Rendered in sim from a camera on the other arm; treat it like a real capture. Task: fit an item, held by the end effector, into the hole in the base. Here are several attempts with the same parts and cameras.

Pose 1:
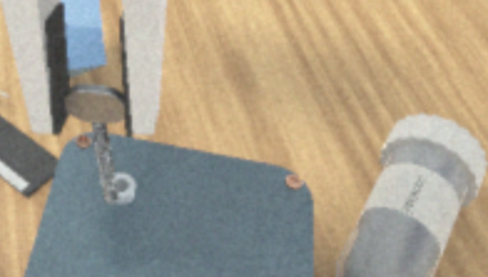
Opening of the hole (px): (121, 184)
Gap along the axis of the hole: 1.4 mm

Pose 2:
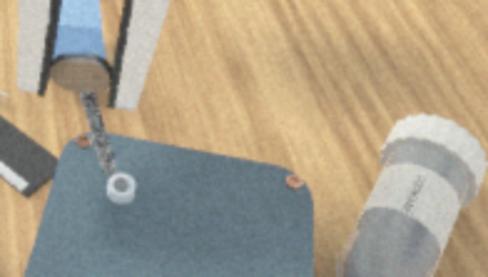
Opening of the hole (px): (121, 184)
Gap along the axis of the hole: 6.0 mm
